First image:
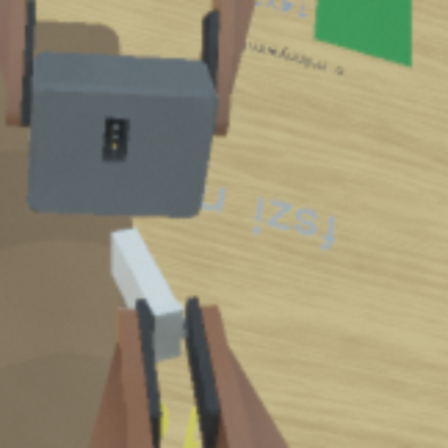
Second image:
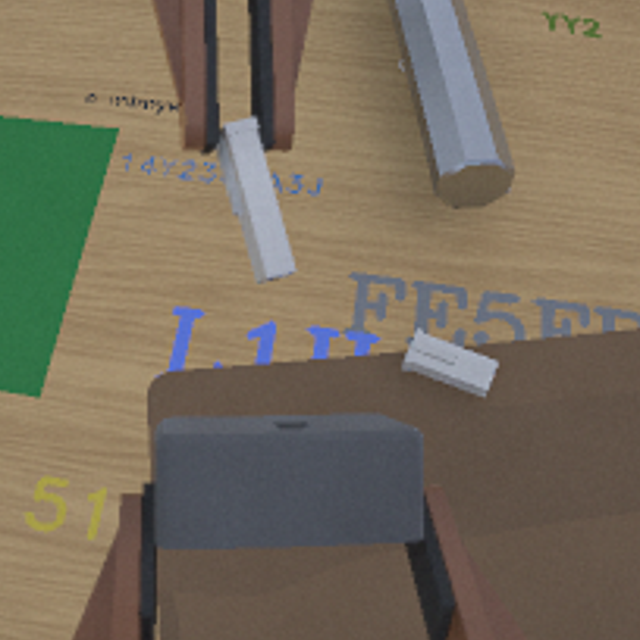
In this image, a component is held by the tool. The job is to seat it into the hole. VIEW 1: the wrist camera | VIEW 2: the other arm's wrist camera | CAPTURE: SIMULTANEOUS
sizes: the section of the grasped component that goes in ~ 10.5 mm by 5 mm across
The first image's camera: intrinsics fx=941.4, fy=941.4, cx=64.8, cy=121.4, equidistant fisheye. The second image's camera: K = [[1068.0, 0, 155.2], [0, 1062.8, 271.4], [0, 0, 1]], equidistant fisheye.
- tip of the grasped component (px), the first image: (123, 250)
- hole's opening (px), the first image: (115, 140)
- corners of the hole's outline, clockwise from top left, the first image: (105, 117), (130, 118), (125, 162), (101, 160)
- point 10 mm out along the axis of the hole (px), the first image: (118, 164)
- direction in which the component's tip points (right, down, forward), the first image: [-0.26, -0.49, 0.83]
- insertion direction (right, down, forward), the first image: [-0.02, -0.48, 0.87]
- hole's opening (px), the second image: (293, 425)
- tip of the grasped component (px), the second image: (276, 278)
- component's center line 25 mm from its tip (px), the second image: (237, 137)
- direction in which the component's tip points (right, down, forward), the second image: [0.26, 0.96, -0.06]
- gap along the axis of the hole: 23.8 mm
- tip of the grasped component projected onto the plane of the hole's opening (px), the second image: (278, 419)
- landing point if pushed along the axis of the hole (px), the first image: (116, 186)
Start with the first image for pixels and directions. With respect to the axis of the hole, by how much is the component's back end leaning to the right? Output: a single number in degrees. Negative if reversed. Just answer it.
14
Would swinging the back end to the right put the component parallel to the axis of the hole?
no
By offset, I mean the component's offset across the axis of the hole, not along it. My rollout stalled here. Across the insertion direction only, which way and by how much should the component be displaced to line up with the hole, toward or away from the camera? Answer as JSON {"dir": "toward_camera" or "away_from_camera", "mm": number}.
{"dir": "toward_camera", "mm": 12.0}
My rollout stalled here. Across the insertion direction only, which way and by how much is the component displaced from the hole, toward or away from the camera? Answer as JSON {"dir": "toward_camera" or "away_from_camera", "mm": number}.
{"dir": "away_from_camera", "mm": 12.0}
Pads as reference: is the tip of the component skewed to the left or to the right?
left
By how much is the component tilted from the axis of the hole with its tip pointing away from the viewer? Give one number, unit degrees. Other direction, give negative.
-3
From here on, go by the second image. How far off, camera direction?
11.8 mm too far from the camera.
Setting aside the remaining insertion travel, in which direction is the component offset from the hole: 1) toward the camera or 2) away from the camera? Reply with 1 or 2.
2
